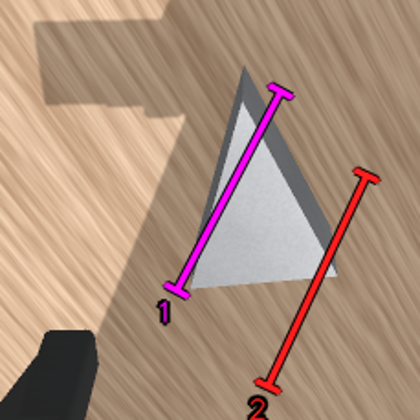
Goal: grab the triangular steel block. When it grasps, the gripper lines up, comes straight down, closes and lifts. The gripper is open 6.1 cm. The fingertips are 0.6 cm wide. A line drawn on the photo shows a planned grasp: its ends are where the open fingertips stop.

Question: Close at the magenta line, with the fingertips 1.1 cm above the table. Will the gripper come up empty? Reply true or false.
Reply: false
